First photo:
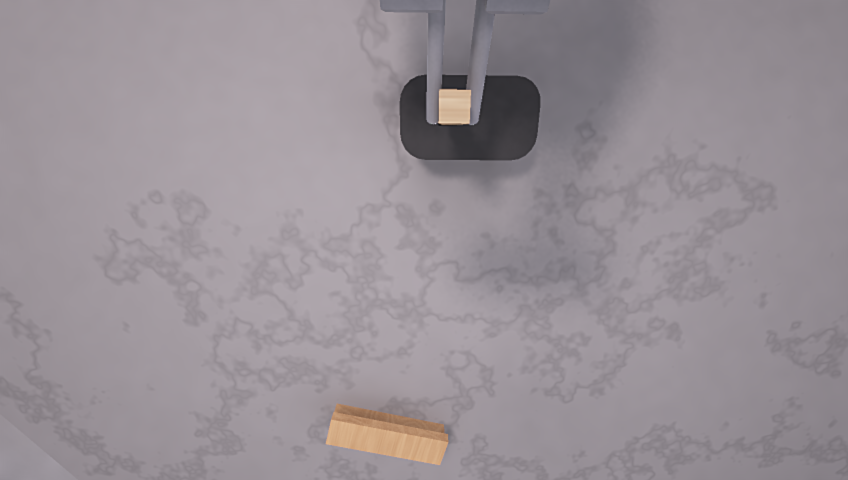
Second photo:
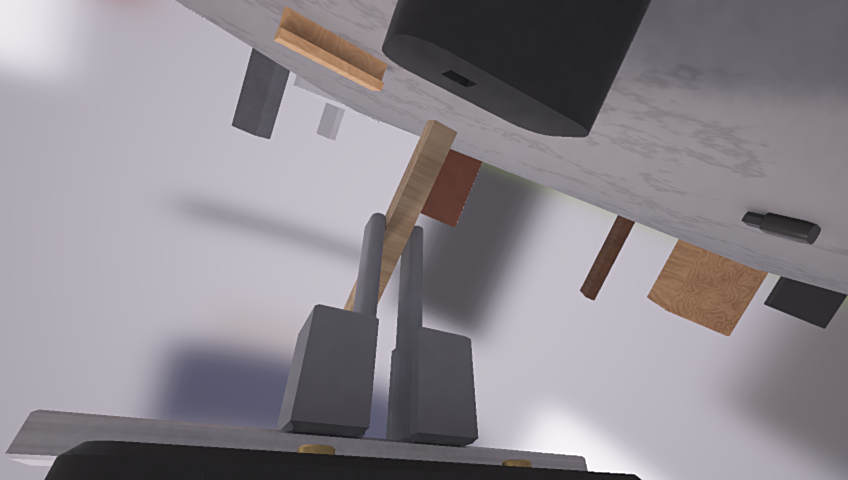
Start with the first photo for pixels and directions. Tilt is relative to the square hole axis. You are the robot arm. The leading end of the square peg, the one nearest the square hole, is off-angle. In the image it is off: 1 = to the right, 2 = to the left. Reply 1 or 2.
1
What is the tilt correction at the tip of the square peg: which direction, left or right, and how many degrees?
Left, 3.8°
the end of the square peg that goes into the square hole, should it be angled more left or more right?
left
